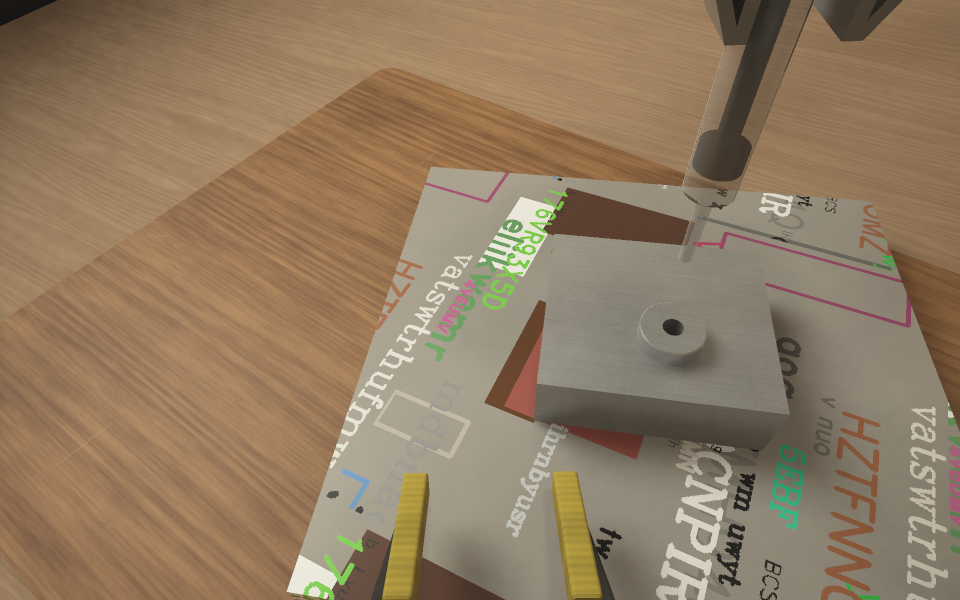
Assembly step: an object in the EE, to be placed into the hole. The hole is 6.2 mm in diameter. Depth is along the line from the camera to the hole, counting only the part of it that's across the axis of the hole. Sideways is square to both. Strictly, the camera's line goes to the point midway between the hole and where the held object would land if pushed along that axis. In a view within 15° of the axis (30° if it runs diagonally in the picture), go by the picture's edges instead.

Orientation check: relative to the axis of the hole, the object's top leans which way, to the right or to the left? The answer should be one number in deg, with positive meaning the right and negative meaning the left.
0.3
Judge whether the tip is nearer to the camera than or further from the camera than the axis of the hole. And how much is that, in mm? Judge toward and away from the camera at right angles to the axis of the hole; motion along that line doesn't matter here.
0 mm
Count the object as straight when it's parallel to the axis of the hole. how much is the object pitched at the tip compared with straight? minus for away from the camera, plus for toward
+2.2°
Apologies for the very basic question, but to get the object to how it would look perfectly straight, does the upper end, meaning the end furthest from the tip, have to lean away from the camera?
No
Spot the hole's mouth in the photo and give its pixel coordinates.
(673, 327)
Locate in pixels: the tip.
(684, 258)
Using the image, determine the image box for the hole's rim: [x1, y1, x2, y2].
[662, 319, 684, 335]
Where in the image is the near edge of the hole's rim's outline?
(670, 334)
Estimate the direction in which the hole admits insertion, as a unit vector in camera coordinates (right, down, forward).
[0.03, 0.64, 0.77]
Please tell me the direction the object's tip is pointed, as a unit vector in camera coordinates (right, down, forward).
[0.01, 0.66, 0.75]
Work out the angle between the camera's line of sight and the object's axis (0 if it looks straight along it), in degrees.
48.2
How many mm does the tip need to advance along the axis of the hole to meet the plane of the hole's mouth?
28 mm
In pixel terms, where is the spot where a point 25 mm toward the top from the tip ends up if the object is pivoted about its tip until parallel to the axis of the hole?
(711, 182)
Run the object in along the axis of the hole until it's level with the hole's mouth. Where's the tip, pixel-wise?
(662, 322)
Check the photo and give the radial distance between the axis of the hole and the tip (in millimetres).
3
